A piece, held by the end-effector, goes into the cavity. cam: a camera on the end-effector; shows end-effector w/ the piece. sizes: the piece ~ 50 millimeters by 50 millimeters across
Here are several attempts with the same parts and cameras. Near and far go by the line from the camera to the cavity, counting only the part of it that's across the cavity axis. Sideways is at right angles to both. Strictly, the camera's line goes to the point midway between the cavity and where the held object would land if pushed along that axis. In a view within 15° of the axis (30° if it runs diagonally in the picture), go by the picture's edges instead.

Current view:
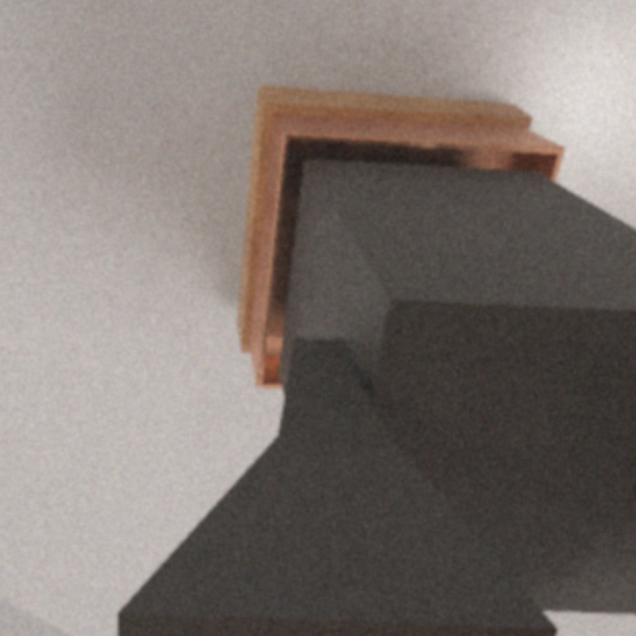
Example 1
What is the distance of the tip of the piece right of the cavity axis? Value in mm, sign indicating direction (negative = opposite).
0.0
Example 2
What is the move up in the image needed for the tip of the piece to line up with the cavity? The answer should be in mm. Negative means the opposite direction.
0.0
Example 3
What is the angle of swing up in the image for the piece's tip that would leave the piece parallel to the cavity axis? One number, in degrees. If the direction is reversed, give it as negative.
0
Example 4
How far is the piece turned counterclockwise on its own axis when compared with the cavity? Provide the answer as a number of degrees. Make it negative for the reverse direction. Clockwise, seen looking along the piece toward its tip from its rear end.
0

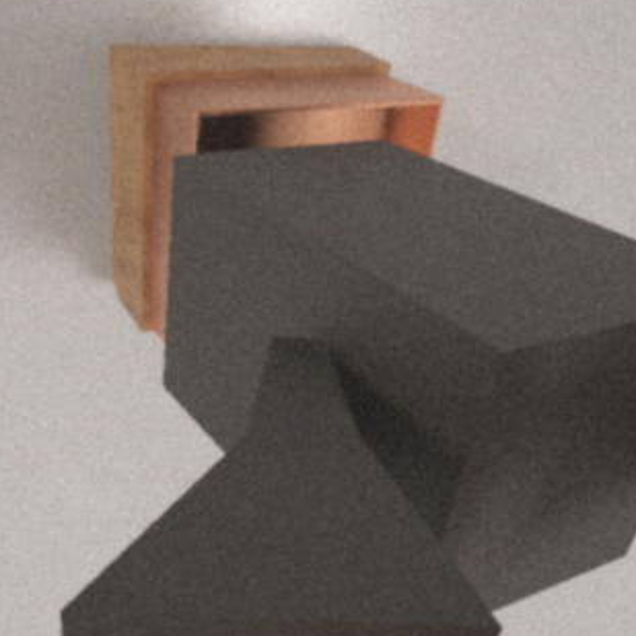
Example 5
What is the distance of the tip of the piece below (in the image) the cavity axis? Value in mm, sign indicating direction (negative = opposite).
9.5
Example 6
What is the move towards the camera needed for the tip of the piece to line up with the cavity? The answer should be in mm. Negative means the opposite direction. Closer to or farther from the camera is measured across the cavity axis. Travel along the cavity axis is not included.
-11.1
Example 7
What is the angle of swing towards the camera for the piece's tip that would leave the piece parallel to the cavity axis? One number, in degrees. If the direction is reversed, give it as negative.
-5
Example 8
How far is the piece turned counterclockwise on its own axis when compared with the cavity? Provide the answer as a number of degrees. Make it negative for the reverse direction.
-1

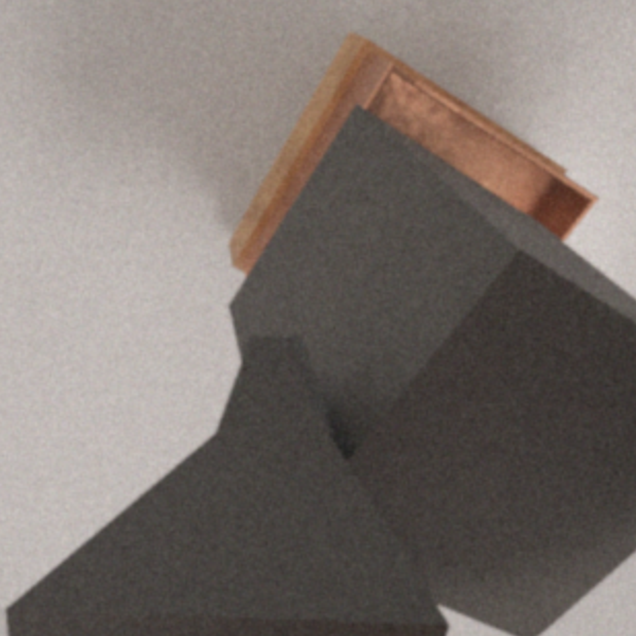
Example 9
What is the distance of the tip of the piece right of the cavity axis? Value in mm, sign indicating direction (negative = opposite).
-12.4
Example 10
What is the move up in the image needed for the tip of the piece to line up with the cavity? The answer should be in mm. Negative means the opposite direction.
-0.6
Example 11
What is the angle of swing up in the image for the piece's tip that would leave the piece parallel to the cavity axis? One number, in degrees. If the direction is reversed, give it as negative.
-3
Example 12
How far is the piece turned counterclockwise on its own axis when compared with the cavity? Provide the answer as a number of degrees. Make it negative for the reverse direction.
-1

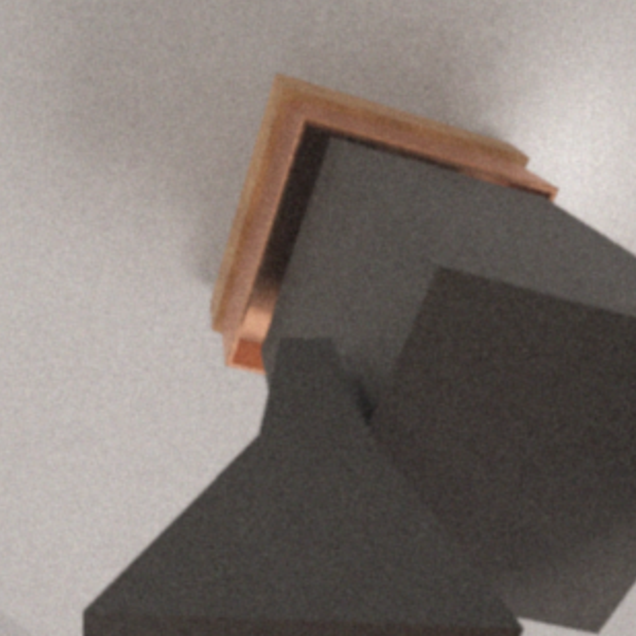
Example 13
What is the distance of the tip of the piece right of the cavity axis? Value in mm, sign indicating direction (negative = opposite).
2.2
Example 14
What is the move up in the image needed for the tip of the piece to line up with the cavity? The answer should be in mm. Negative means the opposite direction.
-2.3
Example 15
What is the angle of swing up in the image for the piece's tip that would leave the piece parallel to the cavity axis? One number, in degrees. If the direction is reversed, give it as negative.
0
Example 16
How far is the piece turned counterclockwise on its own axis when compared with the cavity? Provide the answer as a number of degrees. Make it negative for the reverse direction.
0

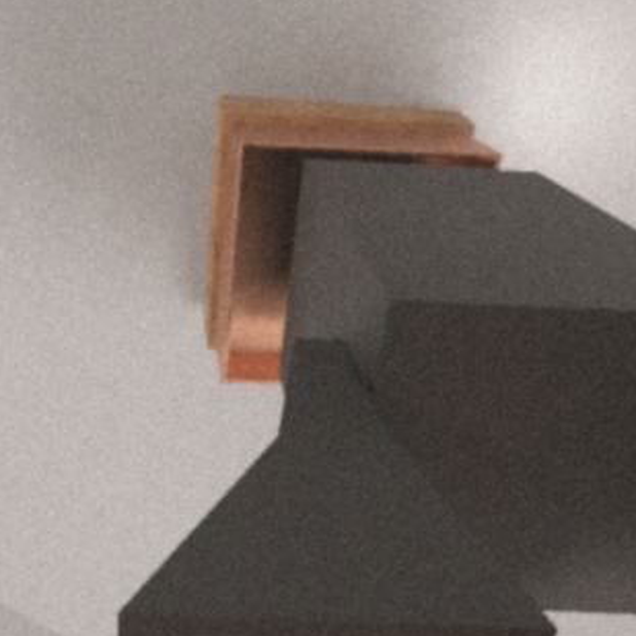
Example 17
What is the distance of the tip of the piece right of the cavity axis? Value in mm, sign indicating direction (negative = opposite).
7.9
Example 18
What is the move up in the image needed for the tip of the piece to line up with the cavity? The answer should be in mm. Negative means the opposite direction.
-3.6
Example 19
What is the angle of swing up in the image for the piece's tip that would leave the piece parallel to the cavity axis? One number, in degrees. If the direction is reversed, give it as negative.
0
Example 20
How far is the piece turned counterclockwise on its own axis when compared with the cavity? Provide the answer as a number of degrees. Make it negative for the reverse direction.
0

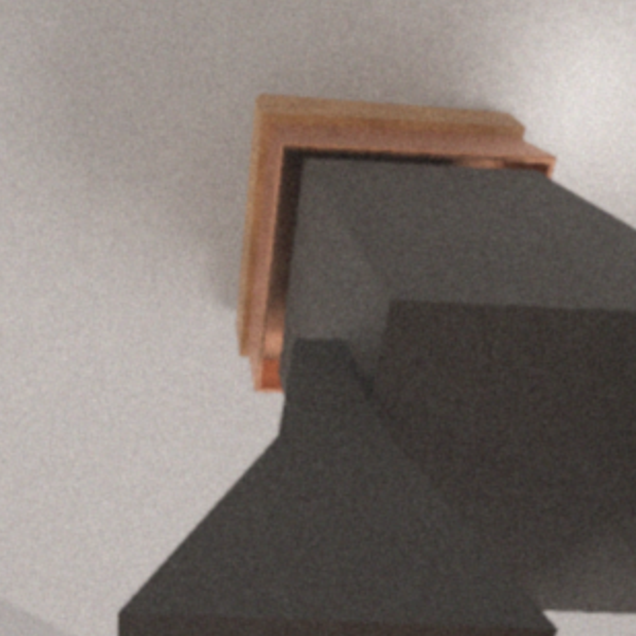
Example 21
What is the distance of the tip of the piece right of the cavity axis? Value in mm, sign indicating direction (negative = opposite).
0.1
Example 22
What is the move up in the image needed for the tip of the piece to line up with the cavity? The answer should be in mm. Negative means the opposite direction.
-2.6
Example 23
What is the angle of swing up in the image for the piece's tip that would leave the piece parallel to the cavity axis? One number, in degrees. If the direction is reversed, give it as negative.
0
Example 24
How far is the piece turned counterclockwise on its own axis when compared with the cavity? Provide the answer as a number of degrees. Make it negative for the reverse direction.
0

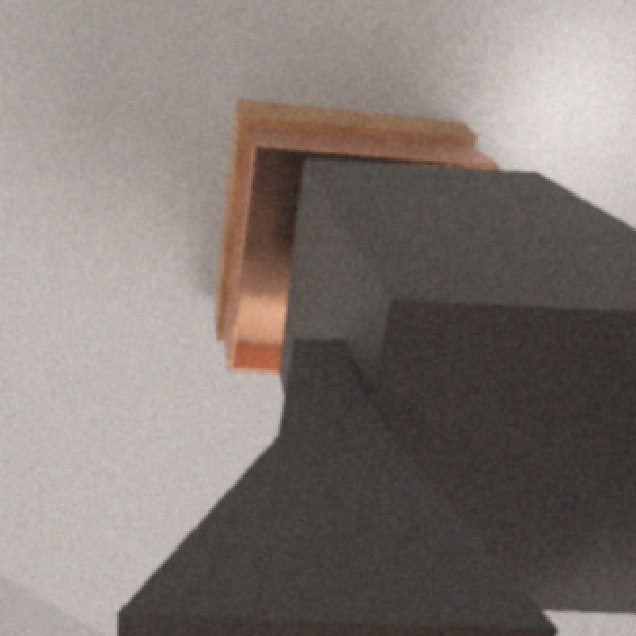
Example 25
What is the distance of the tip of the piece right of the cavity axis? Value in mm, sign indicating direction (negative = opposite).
8.4
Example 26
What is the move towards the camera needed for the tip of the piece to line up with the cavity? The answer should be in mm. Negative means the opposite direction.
-2.8
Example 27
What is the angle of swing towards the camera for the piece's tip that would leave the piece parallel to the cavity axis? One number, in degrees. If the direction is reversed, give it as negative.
0
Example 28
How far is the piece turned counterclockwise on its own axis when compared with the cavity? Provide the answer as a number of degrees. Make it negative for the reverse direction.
2

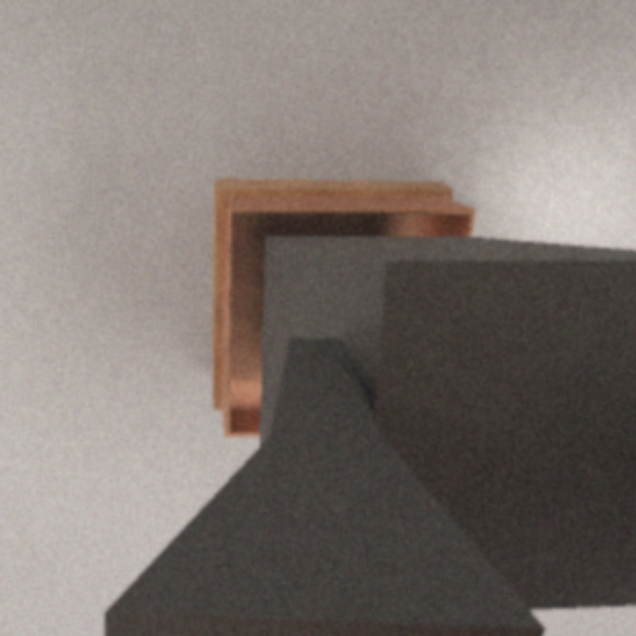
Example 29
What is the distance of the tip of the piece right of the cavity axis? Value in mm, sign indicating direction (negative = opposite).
2.4
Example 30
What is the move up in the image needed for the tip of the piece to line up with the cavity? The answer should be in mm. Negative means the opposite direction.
-0.6
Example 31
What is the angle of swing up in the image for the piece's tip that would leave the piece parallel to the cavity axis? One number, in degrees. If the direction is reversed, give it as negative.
7
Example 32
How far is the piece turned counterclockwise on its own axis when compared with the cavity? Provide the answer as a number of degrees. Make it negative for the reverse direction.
0
